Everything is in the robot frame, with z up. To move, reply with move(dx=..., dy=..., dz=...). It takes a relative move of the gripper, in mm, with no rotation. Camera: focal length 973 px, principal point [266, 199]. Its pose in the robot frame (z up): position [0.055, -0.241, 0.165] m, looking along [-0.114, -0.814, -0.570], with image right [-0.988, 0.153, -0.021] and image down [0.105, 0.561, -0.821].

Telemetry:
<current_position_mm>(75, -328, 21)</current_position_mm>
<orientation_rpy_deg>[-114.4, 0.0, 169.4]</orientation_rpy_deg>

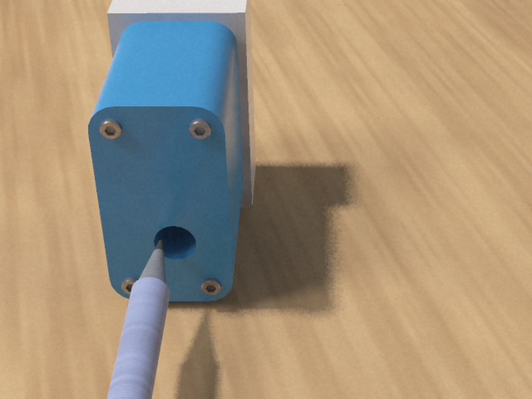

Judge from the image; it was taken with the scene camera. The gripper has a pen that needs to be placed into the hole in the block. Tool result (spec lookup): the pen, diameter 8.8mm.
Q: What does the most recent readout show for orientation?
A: [-114.4, 0.0, 169.4]

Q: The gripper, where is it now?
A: (75, -328, 21)
